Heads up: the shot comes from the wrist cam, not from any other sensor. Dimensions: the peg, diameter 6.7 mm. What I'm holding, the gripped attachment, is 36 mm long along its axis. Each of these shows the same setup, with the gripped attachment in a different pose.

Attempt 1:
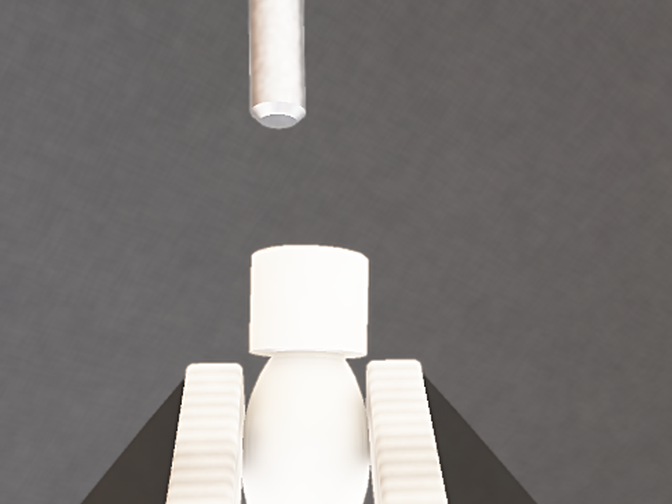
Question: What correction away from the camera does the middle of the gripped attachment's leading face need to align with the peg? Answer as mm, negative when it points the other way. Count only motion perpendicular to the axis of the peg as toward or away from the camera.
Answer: -2.3
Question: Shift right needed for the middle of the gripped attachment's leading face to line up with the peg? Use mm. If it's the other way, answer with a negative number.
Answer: -3.5
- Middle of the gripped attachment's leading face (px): (310, 257)
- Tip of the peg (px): (278, 121)

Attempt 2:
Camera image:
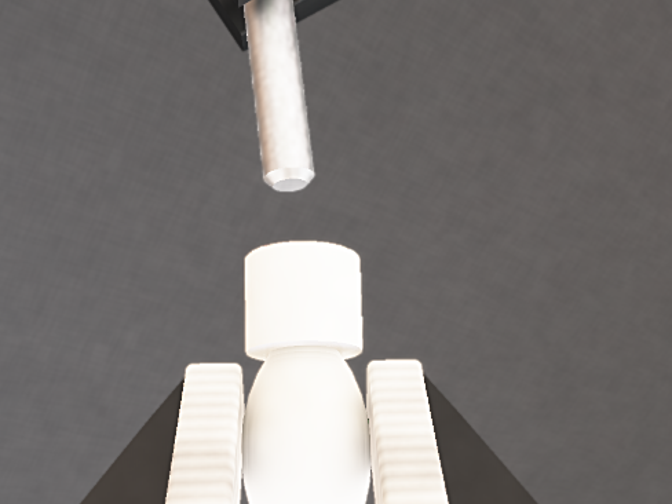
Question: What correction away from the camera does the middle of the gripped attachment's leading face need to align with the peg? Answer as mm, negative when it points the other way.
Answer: +5.3
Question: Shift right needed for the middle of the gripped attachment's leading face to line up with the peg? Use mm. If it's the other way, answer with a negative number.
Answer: -0.4
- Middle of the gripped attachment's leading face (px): (302, 258)
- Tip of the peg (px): (290, 185)

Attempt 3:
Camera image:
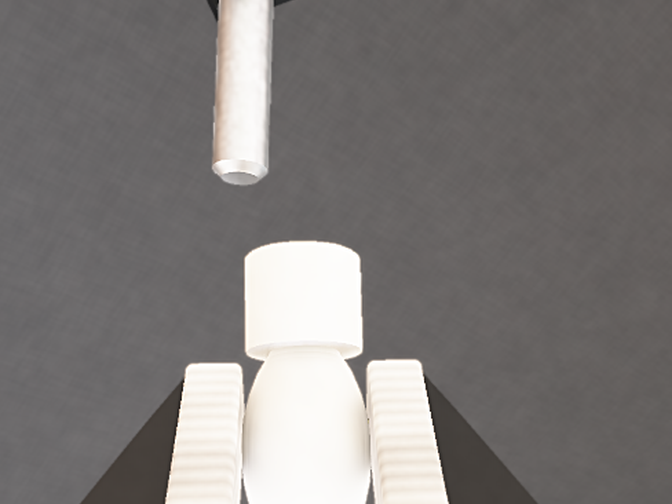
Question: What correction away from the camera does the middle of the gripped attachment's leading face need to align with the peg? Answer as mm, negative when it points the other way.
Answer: -3.0
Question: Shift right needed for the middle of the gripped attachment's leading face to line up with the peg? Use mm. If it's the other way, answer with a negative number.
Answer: -7.9
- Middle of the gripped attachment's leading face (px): (302, 258)
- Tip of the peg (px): (239, 178)

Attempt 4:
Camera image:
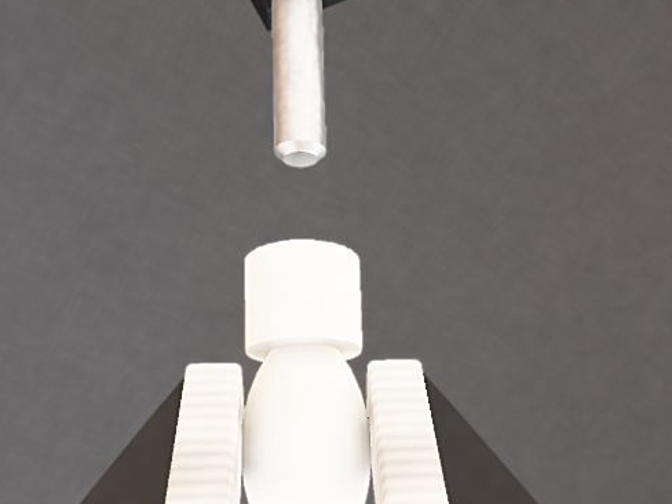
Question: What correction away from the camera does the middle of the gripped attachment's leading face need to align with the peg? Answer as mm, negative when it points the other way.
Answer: +1.7
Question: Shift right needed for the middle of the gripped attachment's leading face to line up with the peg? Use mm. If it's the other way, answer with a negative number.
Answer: 0.0
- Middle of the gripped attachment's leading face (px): (302, 259)
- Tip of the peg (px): (300, 159)

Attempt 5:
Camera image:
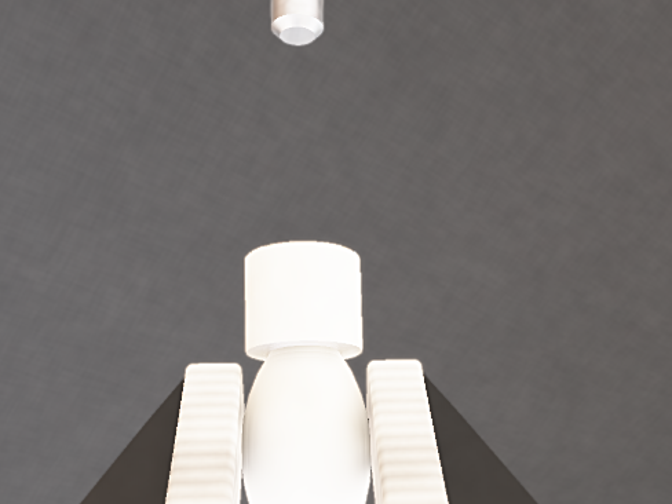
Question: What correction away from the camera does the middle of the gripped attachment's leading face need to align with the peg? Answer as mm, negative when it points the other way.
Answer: 0.0
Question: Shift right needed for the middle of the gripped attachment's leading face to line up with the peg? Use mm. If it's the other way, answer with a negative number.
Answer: 0.0
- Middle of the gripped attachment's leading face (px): (302, 258)
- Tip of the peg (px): (297, 36)

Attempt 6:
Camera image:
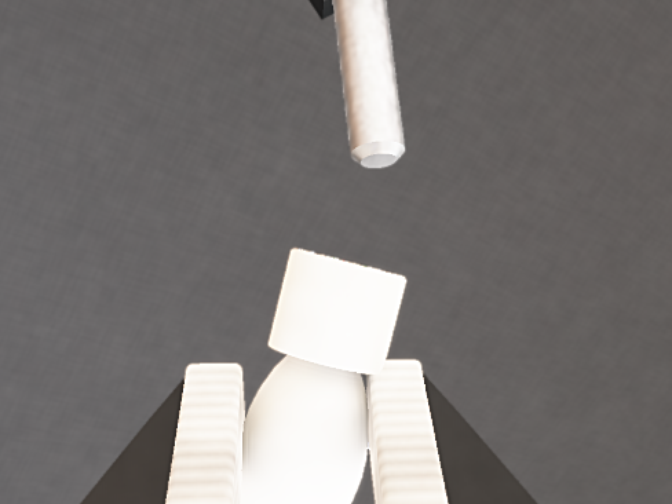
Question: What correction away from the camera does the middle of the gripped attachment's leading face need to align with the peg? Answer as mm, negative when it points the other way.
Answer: +0.7
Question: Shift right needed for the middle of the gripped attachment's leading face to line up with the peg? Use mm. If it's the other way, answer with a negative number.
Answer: +4.9
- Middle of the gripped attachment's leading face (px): (349, 262)
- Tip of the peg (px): (378, 160)

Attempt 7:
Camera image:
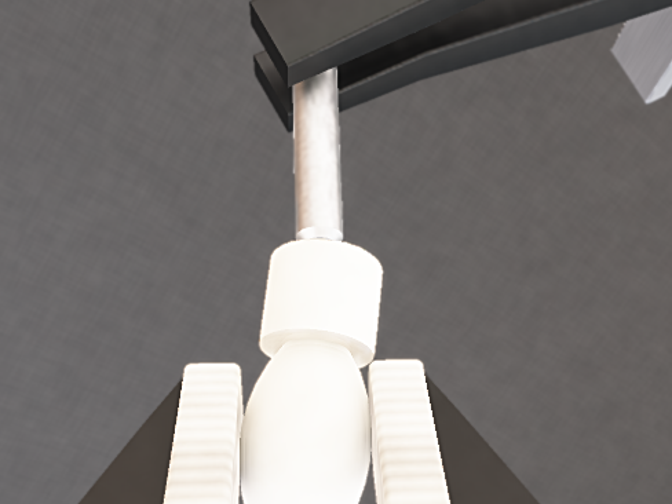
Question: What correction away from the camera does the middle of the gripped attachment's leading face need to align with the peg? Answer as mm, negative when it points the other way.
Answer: +11.1
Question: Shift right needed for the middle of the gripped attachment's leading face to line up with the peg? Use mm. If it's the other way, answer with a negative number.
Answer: -0.9
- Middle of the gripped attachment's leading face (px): (326, 264)
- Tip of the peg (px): (319, 244)

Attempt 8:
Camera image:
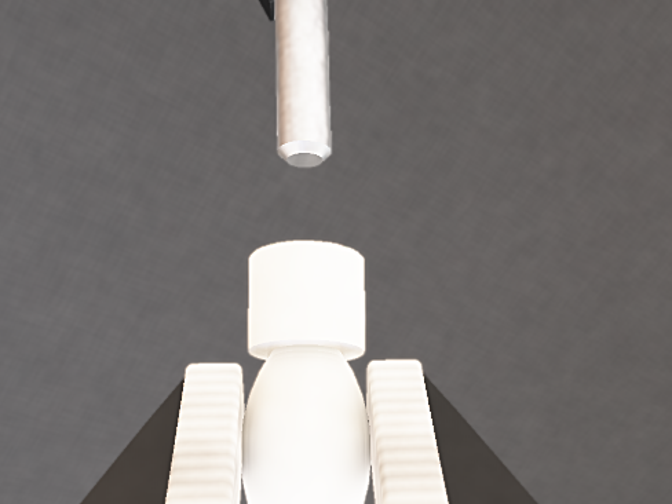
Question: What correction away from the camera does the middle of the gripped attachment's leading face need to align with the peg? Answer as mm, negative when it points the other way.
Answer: -1.7
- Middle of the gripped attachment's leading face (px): (306, 258)
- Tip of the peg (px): (304, 160)
